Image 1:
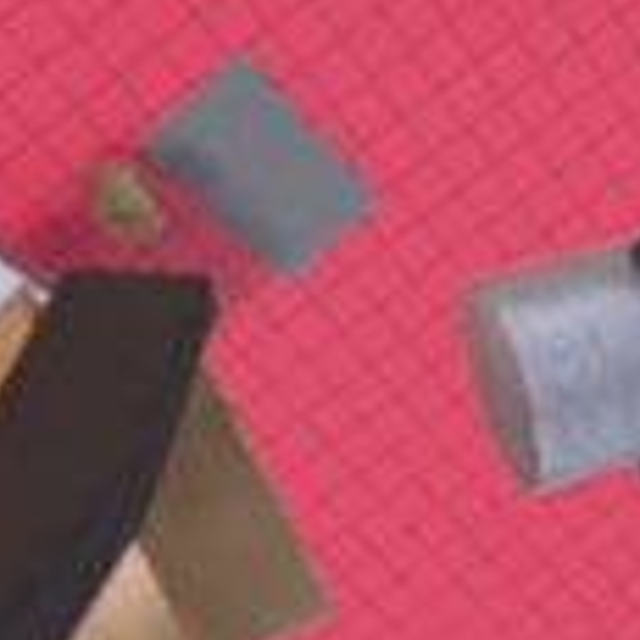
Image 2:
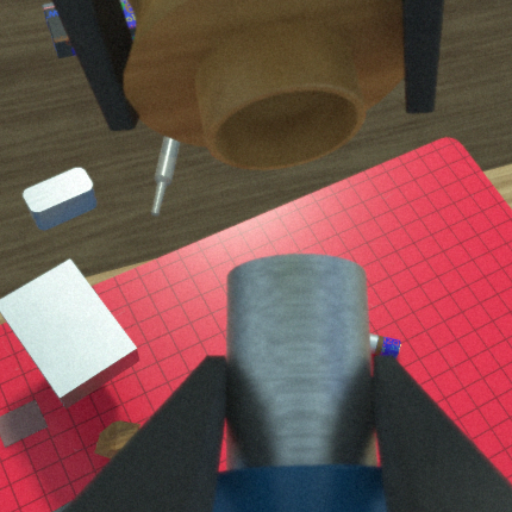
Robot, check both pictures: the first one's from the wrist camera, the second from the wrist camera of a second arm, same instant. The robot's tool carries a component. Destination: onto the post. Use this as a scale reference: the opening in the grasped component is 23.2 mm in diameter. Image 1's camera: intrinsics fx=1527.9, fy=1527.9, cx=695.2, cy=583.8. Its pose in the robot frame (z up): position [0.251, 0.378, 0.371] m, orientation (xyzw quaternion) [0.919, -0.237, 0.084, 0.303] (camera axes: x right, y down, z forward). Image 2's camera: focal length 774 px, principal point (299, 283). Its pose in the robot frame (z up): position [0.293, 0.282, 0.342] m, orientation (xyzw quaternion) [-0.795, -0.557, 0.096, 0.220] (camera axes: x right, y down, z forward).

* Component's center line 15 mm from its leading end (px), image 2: (269, 52)
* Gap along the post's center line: 23.4 mm
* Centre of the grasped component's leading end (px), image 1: (270, 483)
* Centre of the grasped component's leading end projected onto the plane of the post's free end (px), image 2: (290, 270)
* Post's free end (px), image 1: (497, 387)
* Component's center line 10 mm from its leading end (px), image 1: (165, 532)
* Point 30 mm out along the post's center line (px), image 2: (291, 108)
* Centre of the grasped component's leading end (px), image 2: (286, 131)
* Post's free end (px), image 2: (296, 278)

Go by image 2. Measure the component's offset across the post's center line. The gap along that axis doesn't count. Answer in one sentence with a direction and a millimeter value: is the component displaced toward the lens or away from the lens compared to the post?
It is displaced 3.8 mm toward the lens.

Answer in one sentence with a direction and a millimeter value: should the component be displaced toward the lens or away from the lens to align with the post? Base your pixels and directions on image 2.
It should be displaced 3.8 mm away from the lens.

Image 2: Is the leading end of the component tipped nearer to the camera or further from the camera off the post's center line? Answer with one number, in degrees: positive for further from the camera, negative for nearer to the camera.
1

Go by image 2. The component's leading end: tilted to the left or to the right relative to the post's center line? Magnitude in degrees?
10° right

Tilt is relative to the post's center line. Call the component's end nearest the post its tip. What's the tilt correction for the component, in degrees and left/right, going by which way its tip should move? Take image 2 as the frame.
10° left
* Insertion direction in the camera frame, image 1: [0.90, -0.30, 0.32]
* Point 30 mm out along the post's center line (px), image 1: (185, 474)
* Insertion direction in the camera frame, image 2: [0.03, 0.95, -0.32]

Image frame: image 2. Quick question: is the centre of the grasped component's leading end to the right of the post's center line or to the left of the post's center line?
Left

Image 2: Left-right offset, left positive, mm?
0.9 mm
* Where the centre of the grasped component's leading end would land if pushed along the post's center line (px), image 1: (512, 414)
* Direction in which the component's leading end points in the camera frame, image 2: [0.20, 0.93, -0.30]
